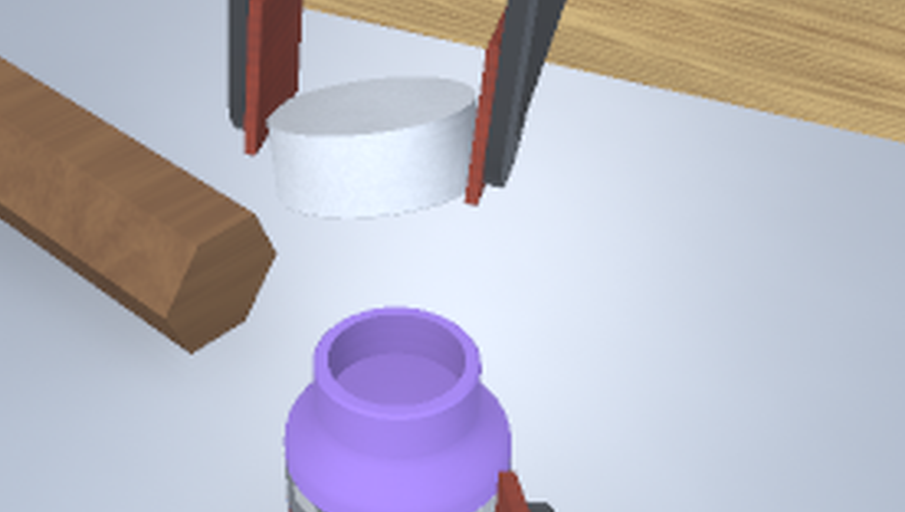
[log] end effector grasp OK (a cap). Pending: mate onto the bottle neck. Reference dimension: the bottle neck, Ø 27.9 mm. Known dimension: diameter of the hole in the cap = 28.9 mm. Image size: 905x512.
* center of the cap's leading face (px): (379, 183)
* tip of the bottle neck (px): (396, 358)
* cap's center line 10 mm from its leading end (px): (372, 121)
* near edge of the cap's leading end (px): (376, 218)
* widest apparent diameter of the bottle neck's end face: 162 px
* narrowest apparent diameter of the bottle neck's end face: 107 px
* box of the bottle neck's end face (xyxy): [316, 307, 477, 414]
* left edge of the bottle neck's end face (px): (315, 358)
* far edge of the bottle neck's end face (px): (395, 307)
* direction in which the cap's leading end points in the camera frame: [0.14, 0.94, 0.31]
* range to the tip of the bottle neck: 24.8 cm
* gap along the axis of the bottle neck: 33.4 mm
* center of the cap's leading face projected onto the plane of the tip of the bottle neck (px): (382, 347)

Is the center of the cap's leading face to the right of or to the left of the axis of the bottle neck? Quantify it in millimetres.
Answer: left, 2.4 mm

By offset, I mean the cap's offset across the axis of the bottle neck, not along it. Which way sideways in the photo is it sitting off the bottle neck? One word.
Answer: left

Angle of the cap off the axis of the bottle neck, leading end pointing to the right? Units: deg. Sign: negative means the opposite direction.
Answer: +6

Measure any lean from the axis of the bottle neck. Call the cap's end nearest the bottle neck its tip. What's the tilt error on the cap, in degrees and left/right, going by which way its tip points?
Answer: 6° right

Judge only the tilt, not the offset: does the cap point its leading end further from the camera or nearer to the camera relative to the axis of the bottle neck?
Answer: nearer

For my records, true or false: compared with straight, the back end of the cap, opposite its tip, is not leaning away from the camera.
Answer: False

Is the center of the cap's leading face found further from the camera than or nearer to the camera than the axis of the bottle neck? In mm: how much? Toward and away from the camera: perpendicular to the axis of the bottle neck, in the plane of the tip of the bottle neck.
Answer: further, 2.8 mm

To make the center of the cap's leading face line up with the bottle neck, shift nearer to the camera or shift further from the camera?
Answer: nearer
